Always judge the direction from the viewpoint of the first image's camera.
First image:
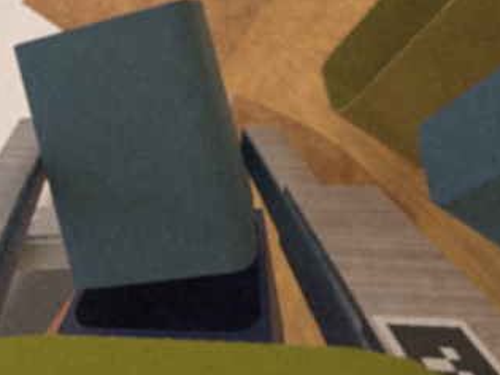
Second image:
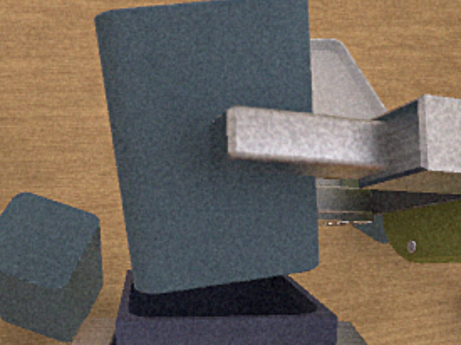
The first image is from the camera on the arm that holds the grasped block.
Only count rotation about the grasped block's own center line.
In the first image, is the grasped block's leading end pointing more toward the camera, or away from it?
away
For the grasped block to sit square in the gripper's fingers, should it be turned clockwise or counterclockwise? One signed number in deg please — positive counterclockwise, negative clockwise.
14
